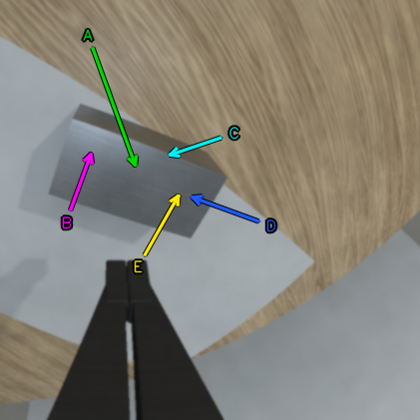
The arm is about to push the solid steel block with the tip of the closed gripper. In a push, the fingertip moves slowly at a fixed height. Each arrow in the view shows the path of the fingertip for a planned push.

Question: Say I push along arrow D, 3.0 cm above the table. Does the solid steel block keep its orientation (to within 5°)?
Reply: Yes
